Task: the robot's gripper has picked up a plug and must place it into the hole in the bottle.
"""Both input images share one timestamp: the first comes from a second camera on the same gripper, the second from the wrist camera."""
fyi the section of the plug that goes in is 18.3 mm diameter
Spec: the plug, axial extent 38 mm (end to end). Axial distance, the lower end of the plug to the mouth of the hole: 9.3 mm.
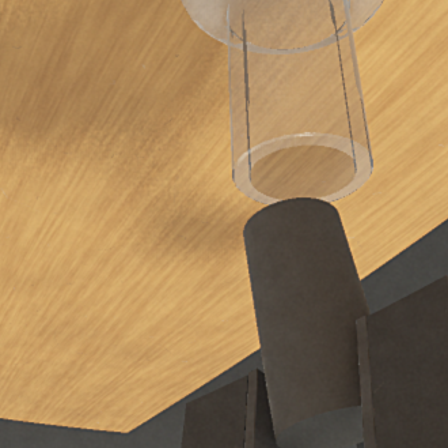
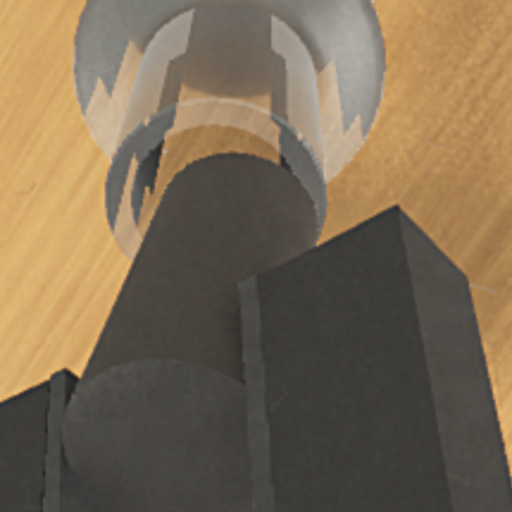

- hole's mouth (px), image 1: (303, 174)
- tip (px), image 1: (291, 226)
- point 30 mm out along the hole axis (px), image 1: (319, 334)
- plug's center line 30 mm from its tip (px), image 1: (328, 385)
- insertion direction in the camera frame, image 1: [-0.10, -0.80, 0.59]
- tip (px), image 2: (238, 223)
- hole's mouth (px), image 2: (215, 203)
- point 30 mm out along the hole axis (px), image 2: (201, 333)
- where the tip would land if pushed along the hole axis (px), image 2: (240, 188)
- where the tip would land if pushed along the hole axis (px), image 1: (287, 181)
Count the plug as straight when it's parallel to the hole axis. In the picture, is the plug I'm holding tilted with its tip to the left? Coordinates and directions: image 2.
No
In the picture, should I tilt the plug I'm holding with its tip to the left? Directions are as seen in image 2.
Yes
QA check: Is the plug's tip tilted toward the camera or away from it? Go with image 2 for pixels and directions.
The tip is tilted 7° toward the camera.
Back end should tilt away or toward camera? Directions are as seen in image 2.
toward
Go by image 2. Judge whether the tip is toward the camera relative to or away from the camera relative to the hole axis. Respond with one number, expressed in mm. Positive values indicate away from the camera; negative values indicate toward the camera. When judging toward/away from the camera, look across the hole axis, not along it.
-2.1
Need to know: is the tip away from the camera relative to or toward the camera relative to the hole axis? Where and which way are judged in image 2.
toward
